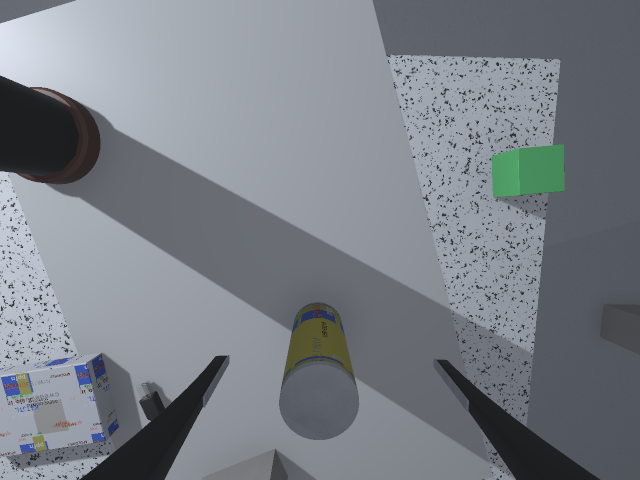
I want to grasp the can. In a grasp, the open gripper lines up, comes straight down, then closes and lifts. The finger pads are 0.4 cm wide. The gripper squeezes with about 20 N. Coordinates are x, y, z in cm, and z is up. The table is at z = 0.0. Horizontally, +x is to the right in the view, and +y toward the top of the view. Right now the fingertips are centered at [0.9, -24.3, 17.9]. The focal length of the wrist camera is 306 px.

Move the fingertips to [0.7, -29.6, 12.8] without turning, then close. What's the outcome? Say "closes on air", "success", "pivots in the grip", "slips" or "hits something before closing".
success

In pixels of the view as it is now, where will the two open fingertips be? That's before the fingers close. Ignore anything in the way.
[248, 396] and [397, 399]

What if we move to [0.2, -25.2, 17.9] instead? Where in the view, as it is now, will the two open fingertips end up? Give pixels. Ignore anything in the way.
[215, 375] and [418, 378]

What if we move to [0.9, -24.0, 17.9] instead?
[229, 351] and [433, 355]
